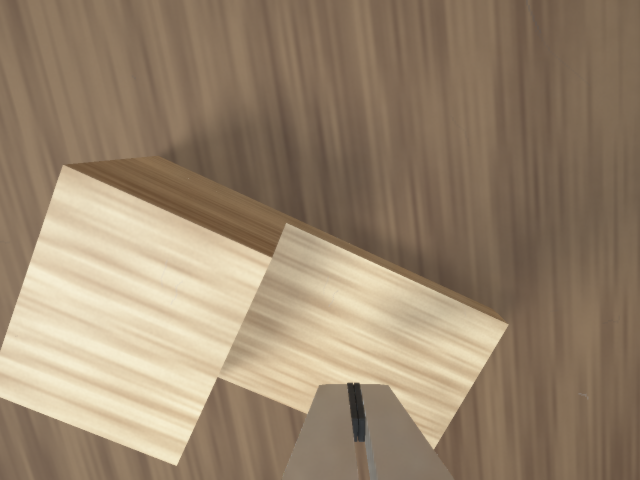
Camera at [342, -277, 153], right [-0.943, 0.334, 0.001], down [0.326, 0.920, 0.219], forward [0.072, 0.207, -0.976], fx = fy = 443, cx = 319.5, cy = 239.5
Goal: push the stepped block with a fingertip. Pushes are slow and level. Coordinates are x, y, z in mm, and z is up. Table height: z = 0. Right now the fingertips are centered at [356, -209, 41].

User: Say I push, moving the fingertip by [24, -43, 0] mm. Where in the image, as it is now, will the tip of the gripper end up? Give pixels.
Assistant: [215, 283]

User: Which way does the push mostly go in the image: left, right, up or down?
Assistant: left

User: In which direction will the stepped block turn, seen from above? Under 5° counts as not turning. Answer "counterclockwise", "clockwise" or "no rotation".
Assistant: counterclockwise

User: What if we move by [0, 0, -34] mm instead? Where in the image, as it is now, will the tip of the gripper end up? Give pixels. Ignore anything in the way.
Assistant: [346, 339]

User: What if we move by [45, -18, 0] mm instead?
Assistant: [182, 386]

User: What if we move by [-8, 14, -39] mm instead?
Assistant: [376, 359]

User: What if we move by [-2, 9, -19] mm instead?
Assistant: [362, 381]

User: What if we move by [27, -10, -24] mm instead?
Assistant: [261, 351]

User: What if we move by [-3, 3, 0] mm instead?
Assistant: [365, 399]
